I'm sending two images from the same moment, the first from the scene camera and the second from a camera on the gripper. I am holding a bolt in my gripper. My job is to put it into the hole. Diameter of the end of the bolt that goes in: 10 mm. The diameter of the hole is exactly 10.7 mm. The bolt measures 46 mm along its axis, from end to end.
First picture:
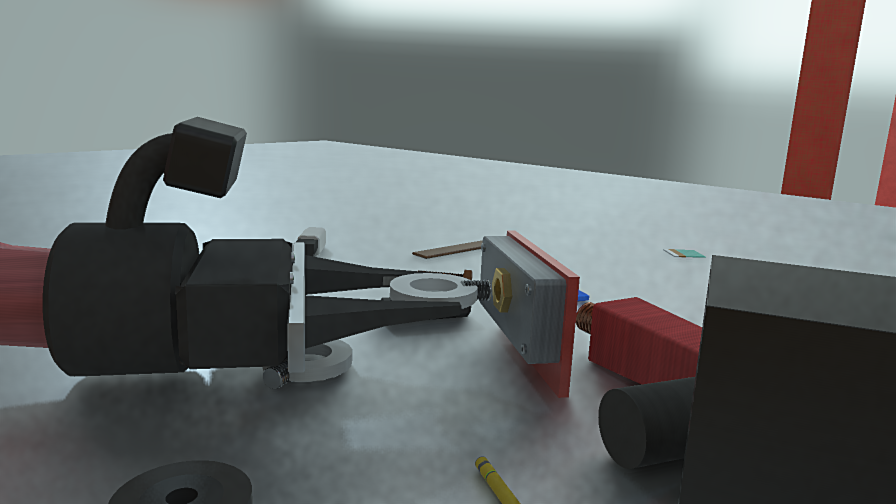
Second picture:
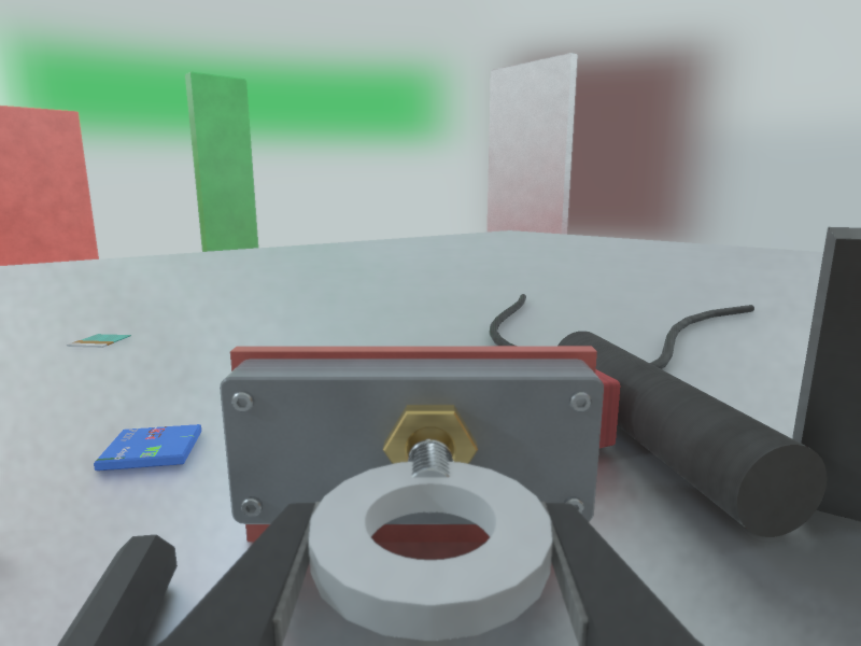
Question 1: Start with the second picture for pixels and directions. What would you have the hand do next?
It's lined up and straight, so push it straight in.
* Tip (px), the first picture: (488, 290)
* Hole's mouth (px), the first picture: (497, 289)
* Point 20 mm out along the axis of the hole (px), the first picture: (455, 290)
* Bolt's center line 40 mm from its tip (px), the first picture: (404, 291)
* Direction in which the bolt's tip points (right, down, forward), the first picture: [0.98, -0.01, 0.20]
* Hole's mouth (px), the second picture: (430, 450)
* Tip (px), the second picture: (430, 459)
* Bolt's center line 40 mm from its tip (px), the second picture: (430, 589)
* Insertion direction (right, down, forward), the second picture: [0.00, -0.23, 0.97]
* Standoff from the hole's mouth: 4.2 mm
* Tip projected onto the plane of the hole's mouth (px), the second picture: (430, 450)
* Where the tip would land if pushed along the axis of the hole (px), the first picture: (497, 289)
